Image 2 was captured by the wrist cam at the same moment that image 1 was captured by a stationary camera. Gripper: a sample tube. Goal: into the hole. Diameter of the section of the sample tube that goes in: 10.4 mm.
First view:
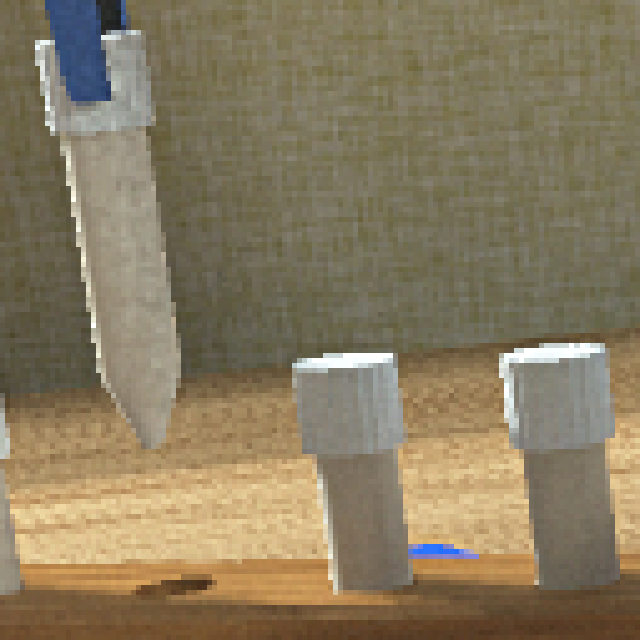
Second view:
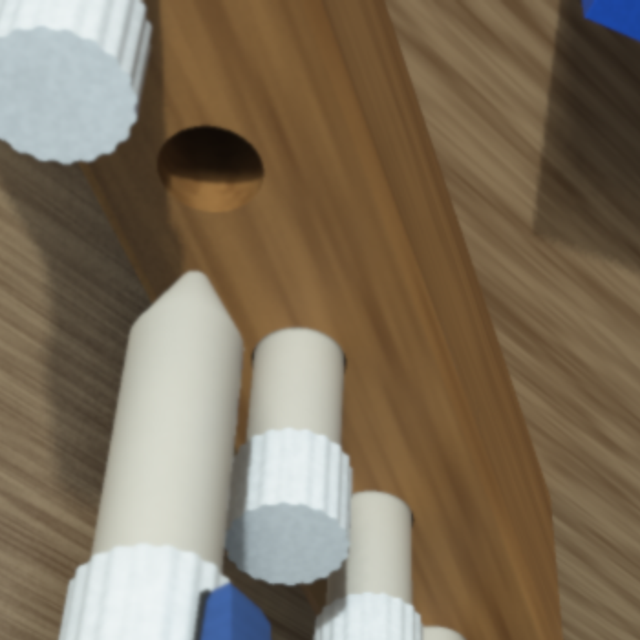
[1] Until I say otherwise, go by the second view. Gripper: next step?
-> It's lined up and straight, so push it straight in.
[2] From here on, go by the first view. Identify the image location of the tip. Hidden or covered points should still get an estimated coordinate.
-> (153, 446)
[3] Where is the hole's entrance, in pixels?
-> (175, 586)
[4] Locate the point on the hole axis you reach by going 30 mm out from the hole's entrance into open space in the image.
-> (138, 355)
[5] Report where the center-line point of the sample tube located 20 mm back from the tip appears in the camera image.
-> (128, 288)
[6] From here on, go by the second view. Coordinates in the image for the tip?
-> (195, 281)
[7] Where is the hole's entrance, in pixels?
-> (210, 169)
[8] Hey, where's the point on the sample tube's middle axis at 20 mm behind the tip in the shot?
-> (175, 425)
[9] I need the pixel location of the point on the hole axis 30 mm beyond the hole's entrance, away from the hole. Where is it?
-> (184, 362)
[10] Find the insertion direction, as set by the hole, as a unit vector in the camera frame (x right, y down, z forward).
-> [-0.08, -0.70, 0.71]
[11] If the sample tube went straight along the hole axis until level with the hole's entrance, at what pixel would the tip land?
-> (210, 169)
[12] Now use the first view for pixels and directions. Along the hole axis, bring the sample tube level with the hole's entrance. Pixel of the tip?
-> (175, 586)
